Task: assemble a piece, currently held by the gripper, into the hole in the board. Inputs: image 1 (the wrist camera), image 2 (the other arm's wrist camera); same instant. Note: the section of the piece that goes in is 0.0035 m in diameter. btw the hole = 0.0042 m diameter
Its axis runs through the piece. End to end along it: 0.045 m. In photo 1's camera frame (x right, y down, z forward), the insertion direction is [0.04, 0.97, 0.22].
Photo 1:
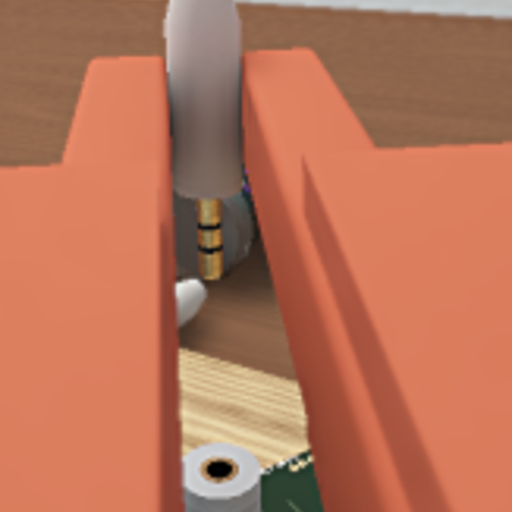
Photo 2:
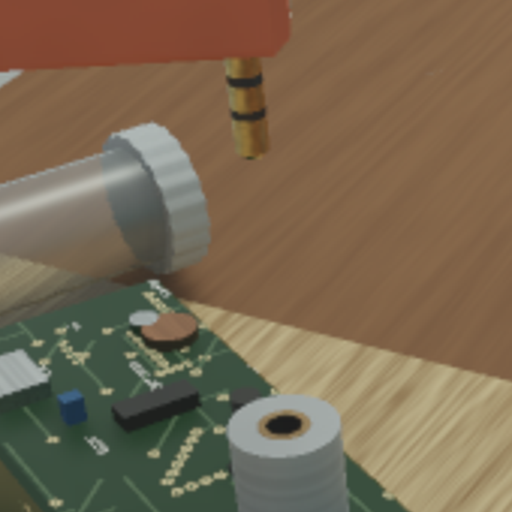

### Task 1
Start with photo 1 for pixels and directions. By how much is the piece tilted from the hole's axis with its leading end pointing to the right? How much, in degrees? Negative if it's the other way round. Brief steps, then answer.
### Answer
Leading end at [211, 274]
30 mm back along its center line: [204, 77]
If it were straight, that would be at [204, 77]
The difference has a component of 0.1 px to the left
At about 7.17 px/mm, that's 0.1 / 7.17 = 0.0 mm
Its top leans asin(0.0 / 30) = 0° that way
=> 0
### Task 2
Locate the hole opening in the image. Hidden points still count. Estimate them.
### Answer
[219, 469]
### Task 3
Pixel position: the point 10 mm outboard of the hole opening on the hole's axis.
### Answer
[217, 412]
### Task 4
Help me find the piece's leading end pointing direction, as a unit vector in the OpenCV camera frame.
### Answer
[0.04, 0.97, 0.22]
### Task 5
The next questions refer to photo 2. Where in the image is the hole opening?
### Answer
[284, 425]
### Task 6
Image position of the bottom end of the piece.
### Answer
[253, 154]
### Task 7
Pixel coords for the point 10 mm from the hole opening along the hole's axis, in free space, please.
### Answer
[275, 348]
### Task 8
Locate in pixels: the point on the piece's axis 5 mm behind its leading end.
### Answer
[247, 107]
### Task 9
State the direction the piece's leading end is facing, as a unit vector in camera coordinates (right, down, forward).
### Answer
[0.01, 0.78, 0.62]
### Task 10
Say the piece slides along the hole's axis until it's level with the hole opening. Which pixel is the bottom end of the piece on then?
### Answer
[284, 424]
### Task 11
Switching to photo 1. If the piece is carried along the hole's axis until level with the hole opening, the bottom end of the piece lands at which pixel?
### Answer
[218, 469]
